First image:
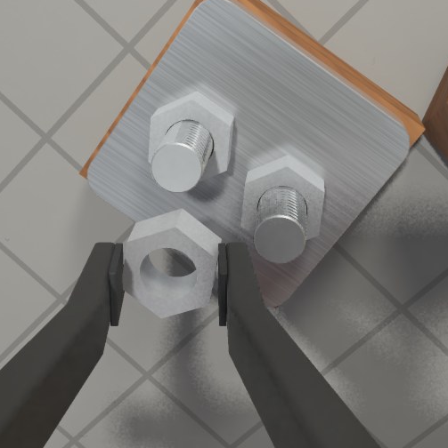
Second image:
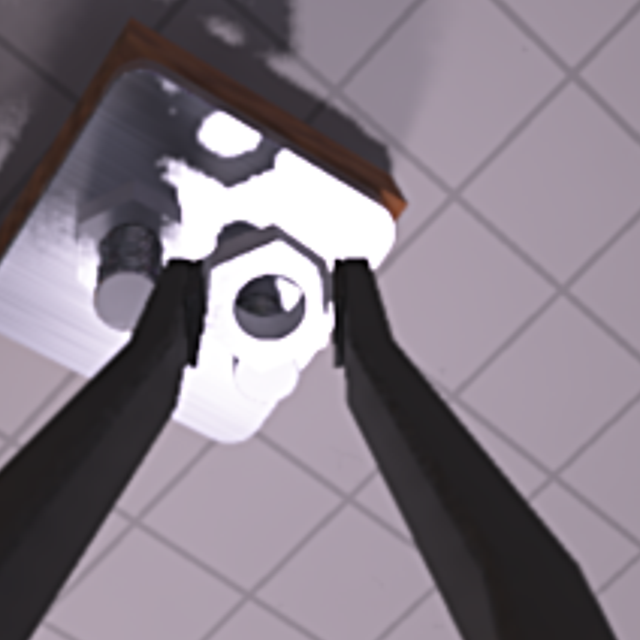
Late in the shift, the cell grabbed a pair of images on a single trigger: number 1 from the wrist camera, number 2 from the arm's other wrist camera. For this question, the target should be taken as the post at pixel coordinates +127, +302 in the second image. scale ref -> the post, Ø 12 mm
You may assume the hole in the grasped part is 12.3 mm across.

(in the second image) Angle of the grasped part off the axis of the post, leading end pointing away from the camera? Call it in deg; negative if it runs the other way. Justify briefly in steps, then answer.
Leading end at [265, 282]
10 mm back along its center line: [269, 307]
If it were straight, that would be at [270, 310]
The difference has a component of 3.1 px nearer to the camera
At about 5.67 px/mm, that's 3.1 / 5.67 = 0.5 mm
Its rear end leans asin(0.5 / 10) = 3° that way, so its leading end points further from the camera
Answer: 3
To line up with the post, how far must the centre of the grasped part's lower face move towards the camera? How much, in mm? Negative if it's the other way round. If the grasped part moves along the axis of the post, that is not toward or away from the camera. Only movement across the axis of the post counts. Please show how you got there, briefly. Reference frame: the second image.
The second image: leading end at [265, 282], post at [127, 302]
The first image: leading end at [175, 252], post at [279, 240]
Let g be the gap along the axis, d the offset away from the second image's camera, and s the offset to the right in the second image
s ≈ 22.9 mm
In the second image it looks -4.5 mm out along the axis: 0.45 g + 0.89 d - 0.12 s = -4.5
In the first image it looks 4.8 mm out along the axis: 0.38 g - 0.92 d + 0.05 s = 4.8
Solving: g = 2.2 mm, d = -3.1 mm
Answer: -3.1
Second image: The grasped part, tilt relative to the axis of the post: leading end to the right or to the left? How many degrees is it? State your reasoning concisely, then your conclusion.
Leading end at [265, 282]
10 mm back along its center line: [269, 307]
If it were straight, that would be at [270, 310]
The difference has a component of 0.3 px to the left
At about 6.33 px/mm, that's 0.3 / 6.33 = 0.0 mm
Its rear end leans asin(0.0 / 10) = 0° that way
Answer: 0 deg
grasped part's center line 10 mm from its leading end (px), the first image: [168, 273]
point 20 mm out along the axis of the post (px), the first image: [276, 278]
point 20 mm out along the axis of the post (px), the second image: [123, 362]
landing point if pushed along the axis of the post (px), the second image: [264, 276]
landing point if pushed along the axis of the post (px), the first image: [176, 248]
